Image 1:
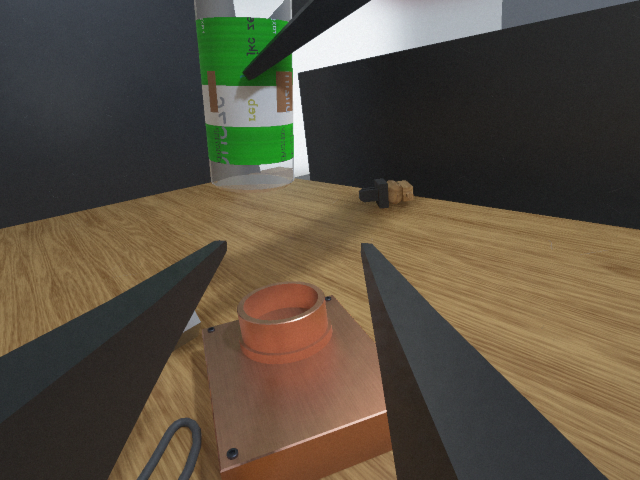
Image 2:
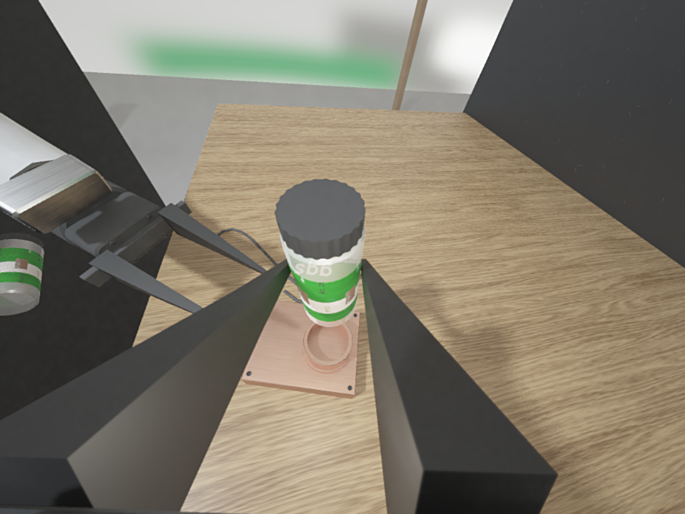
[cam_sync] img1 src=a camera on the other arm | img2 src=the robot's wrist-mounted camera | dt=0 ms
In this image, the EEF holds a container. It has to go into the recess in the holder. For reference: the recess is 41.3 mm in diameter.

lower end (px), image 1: (253, 182)
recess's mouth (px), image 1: (280, 300)
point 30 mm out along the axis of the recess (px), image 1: (272, 249)
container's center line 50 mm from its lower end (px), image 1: (247, 71)
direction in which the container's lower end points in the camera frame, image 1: [-0.01, 0.92, 0.38]
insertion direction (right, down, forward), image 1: [0.11, 0.94, 0.33]
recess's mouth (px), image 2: (328, 339)
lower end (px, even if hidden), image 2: (330, 302)
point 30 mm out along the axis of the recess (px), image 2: (330, 327)
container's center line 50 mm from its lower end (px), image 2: (326, 267)
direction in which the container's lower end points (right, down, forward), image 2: [0.00, 0.57, 0.82]
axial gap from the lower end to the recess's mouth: 66.9 mm
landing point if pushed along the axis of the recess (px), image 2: (326, 334)
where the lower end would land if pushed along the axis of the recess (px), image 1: (273, 304)
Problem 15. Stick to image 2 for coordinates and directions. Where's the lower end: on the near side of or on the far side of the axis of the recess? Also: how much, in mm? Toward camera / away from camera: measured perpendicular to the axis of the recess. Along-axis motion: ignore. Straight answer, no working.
far side, 4.6 mm
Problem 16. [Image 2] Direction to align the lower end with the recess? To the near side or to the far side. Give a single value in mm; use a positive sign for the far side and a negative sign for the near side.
-4.6
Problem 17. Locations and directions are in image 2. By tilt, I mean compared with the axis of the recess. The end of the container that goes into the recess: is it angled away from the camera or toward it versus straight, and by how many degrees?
Away from the camera, 5°
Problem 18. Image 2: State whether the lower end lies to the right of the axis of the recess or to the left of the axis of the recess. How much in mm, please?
left, 2.3 mm
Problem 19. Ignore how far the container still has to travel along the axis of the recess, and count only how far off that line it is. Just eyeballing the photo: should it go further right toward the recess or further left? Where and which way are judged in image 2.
It should go further right.
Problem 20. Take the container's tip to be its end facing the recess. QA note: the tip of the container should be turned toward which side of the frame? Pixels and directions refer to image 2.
Left
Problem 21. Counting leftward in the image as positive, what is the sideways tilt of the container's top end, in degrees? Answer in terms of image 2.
5°
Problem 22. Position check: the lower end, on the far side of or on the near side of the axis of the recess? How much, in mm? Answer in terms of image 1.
near side, 3.1 mm
